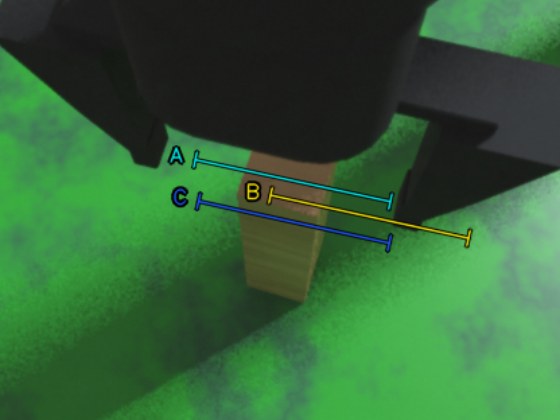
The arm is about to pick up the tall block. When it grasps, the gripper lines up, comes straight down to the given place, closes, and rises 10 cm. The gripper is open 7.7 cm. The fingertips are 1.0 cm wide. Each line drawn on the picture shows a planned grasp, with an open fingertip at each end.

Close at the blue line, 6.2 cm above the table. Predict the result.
It's held firmly, and lifts cleanly.
